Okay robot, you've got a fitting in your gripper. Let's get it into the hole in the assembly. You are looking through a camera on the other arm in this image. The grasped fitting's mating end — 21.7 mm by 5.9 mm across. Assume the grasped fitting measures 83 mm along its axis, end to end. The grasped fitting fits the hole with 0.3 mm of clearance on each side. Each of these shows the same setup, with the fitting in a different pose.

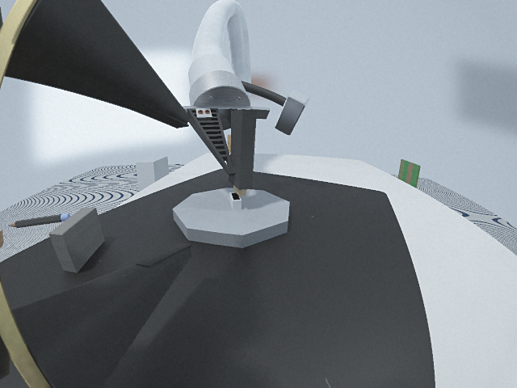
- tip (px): [239, 193]
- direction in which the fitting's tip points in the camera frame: [-0.06, 0.94, 0.34]

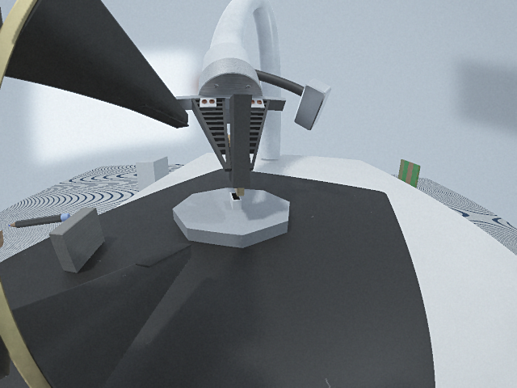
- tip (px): [238, 192]
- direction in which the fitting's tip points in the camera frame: [-0.02, 0.94, 0.35]

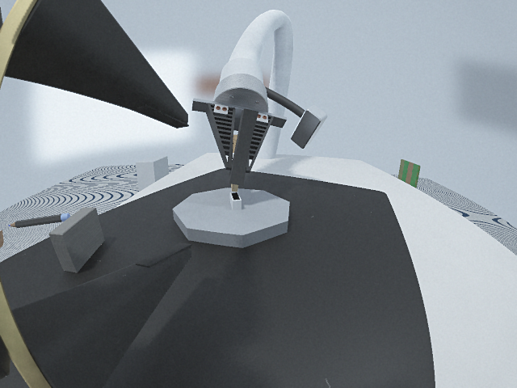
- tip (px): [233, 188]
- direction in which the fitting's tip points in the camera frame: [-0.21, 0.93, 0.31]

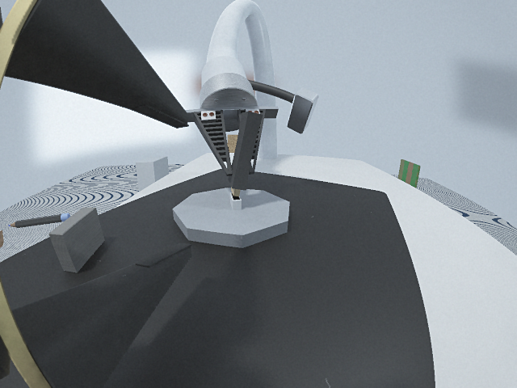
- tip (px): [234, 193]
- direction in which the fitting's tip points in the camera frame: [-0.22, 0.93, 0.31]
